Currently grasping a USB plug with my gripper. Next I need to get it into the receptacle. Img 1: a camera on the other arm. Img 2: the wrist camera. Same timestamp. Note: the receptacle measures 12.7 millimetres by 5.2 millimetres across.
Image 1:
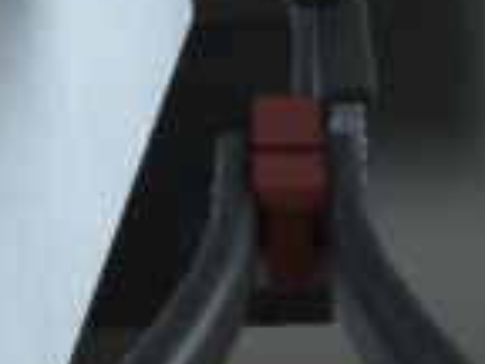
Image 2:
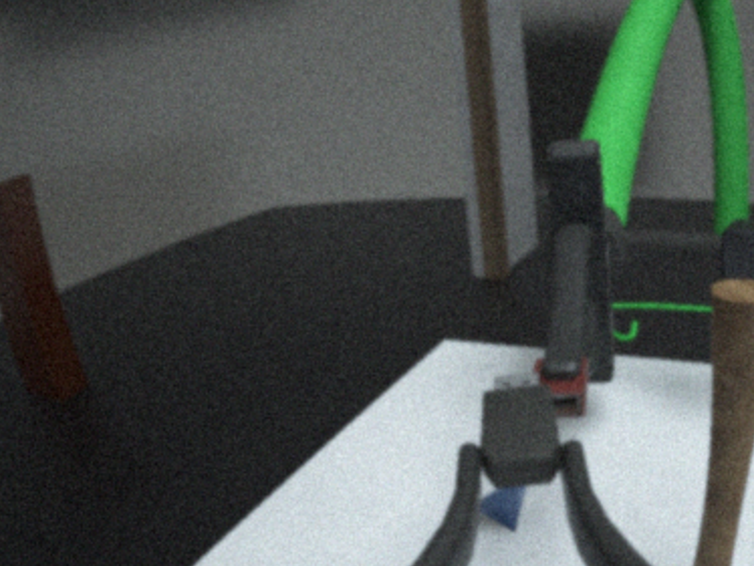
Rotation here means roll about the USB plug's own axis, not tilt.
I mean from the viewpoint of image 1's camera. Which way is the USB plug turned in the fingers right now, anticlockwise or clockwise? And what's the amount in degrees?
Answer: 5.2° clockwise
